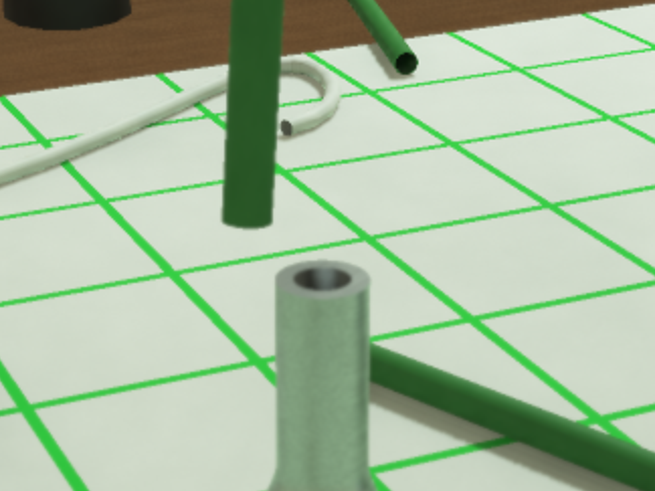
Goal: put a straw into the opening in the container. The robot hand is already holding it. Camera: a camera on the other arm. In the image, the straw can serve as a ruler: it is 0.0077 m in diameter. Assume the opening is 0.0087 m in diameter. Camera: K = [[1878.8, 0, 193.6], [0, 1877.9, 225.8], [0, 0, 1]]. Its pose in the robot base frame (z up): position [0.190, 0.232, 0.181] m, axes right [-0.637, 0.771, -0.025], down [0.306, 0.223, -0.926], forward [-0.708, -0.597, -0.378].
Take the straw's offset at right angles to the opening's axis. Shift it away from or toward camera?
Toward
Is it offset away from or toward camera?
Away
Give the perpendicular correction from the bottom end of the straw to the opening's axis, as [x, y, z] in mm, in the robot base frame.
[-1.4, 13.1, 0.0]
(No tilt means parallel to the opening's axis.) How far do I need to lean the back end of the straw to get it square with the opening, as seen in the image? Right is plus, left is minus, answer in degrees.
-3°
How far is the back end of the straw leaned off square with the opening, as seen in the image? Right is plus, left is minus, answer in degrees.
3°
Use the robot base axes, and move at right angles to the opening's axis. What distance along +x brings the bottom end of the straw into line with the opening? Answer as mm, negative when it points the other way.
-1.4
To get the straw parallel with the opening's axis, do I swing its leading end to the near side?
no
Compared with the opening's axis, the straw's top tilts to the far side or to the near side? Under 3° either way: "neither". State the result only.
far side
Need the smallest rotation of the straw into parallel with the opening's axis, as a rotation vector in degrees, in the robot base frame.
[0, 6, 0]
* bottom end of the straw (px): x=246, y=221
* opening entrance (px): x=322, y=278
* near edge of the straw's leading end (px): x=246, y=229
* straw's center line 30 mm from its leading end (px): x=256, y=25
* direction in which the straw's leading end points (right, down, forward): [-0.04, 0.95, 0.30]
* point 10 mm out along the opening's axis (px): x=322, y=216
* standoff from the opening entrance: 6.5 mm
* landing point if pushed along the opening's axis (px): x=247, y=261
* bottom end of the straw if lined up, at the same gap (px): x=322, y=238
